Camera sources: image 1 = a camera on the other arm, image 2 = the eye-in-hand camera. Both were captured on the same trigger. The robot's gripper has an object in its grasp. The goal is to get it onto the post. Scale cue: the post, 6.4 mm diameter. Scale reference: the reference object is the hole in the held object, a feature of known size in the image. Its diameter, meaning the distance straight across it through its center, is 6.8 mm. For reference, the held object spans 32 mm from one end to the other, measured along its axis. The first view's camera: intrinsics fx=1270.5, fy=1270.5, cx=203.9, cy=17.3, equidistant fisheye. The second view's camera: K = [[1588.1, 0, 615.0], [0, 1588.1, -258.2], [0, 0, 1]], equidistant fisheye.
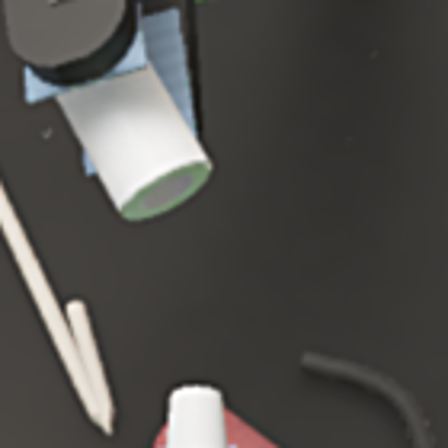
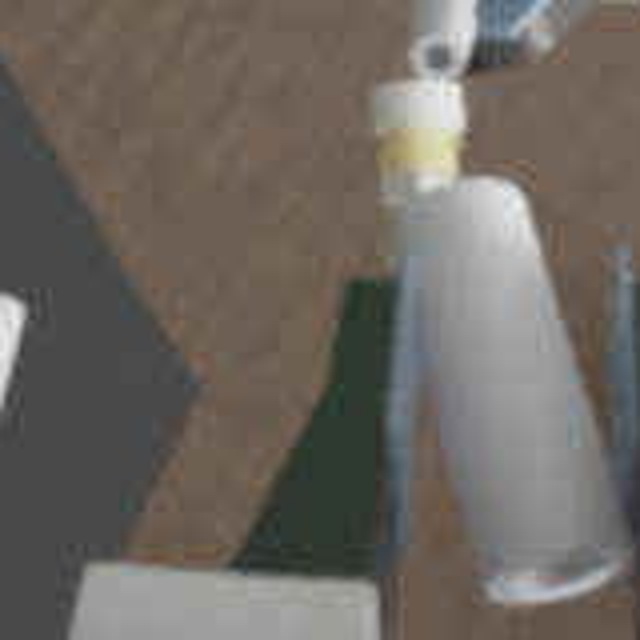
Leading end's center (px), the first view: (167, 192)
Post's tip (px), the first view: (196, 396)
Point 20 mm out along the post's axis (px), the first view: (193, 224)
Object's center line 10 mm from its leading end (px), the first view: (125, 119)
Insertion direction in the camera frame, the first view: [0.02, 0.79, -0.61]
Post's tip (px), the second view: (437, 58)
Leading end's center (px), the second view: (455, 215)
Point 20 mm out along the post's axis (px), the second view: (425, 172)
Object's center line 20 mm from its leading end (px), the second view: (519, 433)
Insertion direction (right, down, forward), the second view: [-0.05, -0.29, 0.96]
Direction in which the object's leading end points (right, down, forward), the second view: [-0.29, -0.65, 0.71]
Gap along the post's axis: 23.1 mm
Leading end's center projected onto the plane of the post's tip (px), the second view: (465, 78)
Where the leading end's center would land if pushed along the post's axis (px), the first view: (168, 390)

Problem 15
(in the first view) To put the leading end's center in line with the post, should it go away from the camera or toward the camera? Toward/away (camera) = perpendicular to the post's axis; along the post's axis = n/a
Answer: Away

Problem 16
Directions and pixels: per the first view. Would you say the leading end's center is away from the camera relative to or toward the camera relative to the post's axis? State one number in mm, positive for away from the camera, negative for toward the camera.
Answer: -1.8

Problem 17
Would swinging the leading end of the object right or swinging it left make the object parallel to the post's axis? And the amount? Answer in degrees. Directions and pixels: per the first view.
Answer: Left, 27.8°

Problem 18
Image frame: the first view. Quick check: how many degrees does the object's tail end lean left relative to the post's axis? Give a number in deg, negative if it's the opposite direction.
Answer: +27.8

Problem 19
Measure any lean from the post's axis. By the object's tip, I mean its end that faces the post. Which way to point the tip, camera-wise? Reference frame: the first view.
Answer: Toward the camera.

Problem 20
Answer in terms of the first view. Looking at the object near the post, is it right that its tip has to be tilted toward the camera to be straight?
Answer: Yes

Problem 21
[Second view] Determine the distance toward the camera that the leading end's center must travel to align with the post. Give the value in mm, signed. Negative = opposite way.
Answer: +1.9
